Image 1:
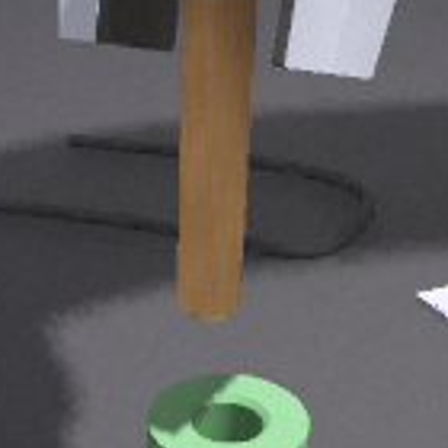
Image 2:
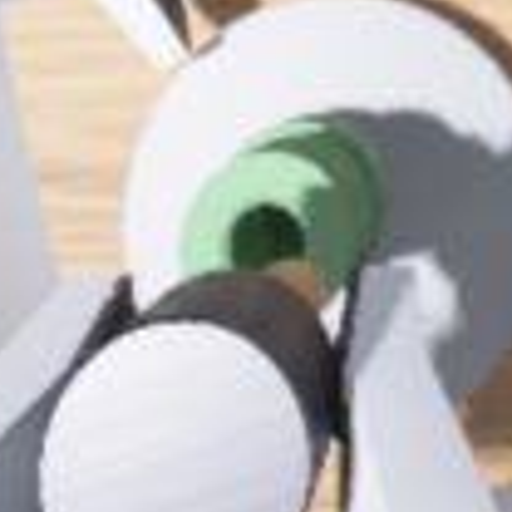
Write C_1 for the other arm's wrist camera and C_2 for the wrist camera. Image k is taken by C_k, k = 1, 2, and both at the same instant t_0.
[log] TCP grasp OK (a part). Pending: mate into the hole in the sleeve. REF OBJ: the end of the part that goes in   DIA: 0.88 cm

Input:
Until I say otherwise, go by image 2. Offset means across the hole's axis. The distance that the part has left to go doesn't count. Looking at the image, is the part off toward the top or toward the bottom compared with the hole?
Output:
It's off toward the bottom of the image.

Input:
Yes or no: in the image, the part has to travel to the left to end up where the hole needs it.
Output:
Yes

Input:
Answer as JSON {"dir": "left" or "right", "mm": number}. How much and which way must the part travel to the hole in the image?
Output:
{"dir": "left", "mm": 5.6}

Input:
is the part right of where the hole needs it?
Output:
yes
